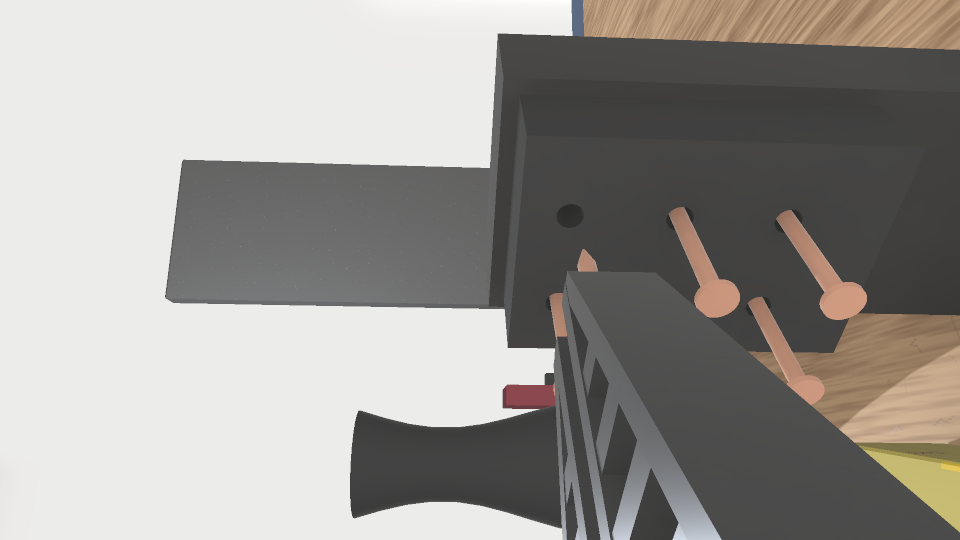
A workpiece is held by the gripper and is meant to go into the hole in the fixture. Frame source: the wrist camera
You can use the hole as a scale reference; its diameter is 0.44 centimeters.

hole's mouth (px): (570, 216)
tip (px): (583, 250)
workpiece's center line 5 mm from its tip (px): (587, 269)
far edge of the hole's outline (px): (572, 227)
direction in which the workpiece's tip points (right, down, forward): [0.00, -0.56, 0.83]
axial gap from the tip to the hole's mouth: 9.4 mm
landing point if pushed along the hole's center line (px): (575, 216)
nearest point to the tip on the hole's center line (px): (578, 250)
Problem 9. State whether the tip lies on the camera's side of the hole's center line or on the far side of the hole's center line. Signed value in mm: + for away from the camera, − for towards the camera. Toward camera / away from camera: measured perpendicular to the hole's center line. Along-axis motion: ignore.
0.2
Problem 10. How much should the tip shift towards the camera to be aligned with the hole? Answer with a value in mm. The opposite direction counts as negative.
0.2
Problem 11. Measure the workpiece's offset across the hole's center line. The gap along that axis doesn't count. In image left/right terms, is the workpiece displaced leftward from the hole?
No
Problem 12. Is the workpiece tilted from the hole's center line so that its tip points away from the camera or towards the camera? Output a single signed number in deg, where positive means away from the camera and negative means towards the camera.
3
